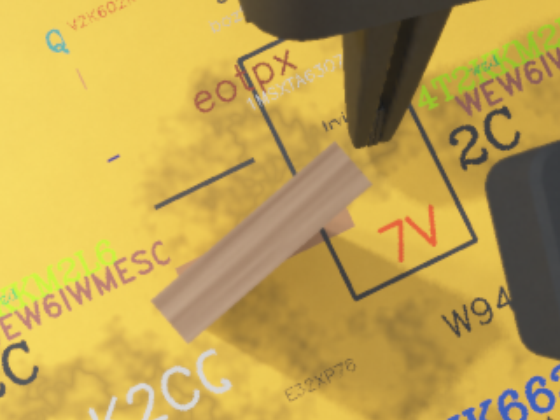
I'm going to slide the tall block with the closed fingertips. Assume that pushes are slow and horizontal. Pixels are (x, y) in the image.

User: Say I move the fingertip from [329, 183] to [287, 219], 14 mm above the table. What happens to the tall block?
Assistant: It slides along with almost no turn.
